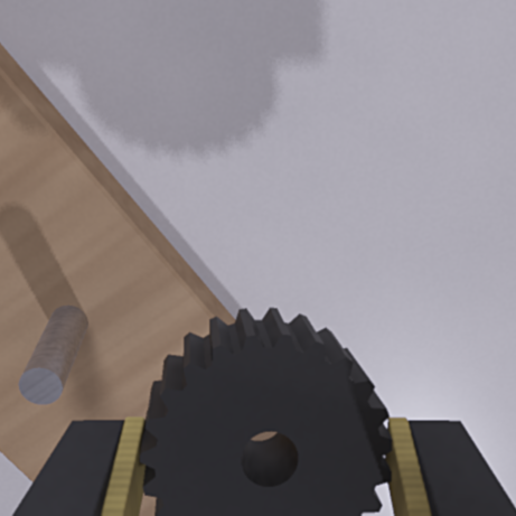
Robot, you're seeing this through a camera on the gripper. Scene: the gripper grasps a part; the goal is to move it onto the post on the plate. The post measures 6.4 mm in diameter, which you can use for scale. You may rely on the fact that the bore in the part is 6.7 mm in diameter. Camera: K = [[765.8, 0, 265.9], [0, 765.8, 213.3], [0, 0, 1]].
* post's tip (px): (40, 386)
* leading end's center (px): (259, 416)
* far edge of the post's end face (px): (37, 404)
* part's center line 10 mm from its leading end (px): (266, 447)
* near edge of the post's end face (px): (43, 368)
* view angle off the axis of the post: 37°
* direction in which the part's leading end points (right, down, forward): [-0.10, -0.11, 0.99]
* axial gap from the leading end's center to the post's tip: 10 mm
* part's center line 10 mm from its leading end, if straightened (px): (260, 466)
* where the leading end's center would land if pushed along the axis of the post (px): (258, 375)
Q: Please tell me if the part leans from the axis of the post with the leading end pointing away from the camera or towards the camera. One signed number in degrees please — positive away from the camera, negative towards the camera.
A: 15
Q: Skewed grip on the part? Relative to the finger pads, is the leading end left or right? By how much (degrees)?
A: left, 6°
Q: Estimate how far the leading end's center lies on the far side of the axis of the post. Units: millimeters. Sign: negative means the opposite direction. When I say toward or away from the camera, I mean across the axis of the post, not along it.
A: -9
